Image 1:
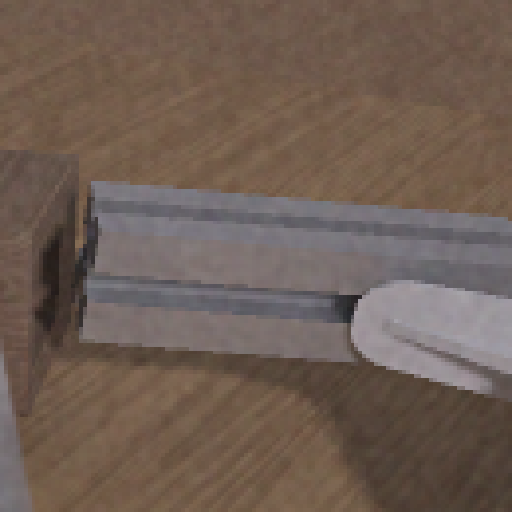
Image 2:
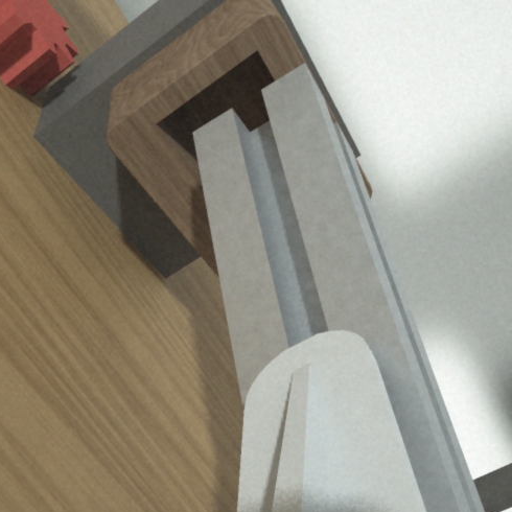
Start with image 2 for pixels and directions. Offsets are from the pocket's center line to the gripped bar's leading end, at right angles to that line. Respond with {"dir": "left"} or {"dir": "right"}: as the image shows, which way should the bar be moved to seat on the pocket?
{"dir": "left"}
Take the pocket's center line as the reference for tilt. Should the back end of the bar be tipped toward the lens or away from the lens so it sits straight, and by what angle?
Toward the lens, 17°
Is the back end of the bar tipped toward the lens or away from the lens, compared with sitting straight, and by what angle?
Away from the lens, 17°
